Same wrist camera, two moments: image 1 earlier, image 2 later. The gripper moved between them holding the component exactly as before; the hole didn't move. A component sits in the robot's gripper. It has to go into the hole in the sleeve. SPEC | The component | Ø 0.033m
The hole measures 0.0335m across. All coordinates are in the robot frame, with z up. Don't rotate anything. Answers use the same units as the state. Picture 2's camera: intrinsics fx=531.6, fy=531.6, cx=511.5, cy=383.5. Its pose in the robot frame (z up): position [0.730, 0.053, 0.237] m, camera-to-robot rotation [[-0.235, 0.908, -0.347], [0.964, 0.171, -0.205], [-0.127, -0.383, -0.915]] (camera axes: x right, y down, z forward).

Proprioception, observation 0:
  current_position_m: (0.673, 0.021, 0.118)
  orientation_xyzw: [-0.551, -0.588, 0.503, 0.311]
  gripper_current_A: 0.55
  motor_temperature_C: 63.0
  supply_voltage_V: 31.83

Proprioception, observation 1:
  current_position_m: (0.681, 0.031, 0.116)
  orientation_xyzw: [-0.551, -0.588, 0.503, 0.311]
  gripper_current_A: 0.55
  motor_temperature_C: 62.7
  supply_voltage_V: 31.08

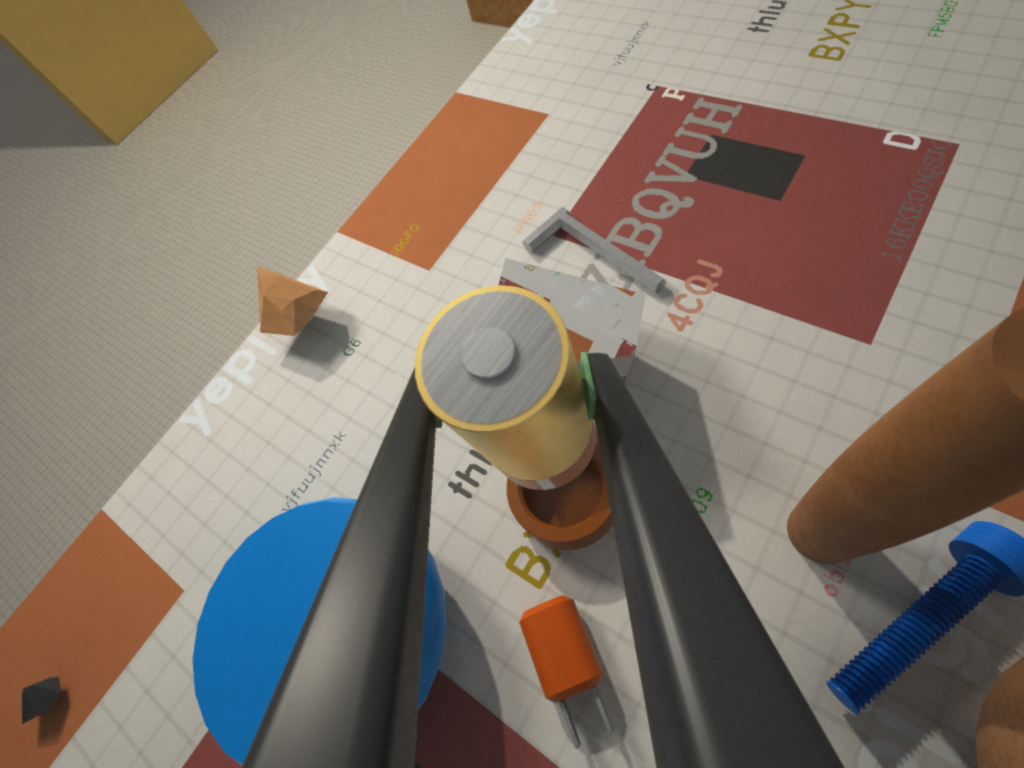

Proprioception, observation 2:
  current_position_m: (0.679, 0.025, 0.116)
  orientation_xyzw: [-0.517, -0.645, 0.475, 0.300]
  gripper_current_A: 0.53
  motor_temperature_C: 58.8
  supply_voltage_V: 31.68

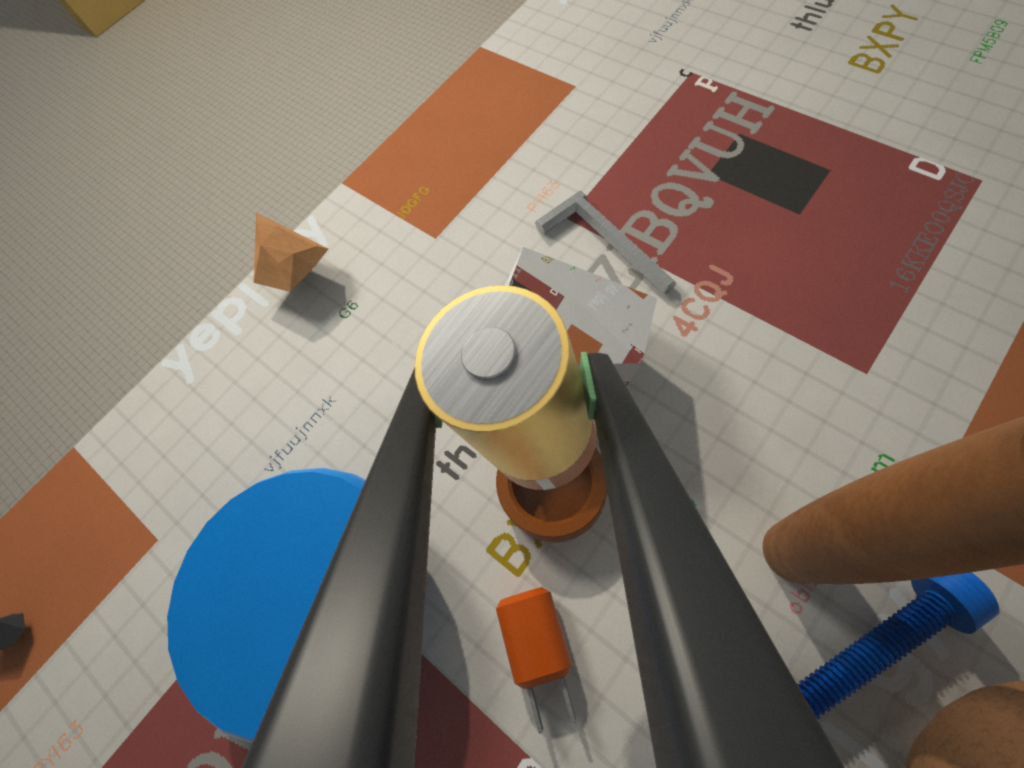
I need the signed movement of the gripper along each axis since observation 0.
(0.006, 0.004, -0.002)
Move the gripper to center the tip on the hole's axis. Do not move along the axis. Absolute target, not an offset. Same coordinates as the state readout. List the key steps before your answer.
Now at (0.679, 0.025, 0.116)
Move by (0.000, -0.001, 0.000)
x: 0.679 + 0.000 = 0.679
y: 0.025 - 0.001 = 0.024
z: 0.116 + 0.000 = 0.116
So: (0.679, 0.024, 0.116)
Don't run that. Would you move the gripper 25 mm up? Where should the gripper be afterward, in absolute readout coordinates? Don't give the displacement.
(0.679, 0.025, 0.141)
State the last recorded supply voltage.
31.68 V
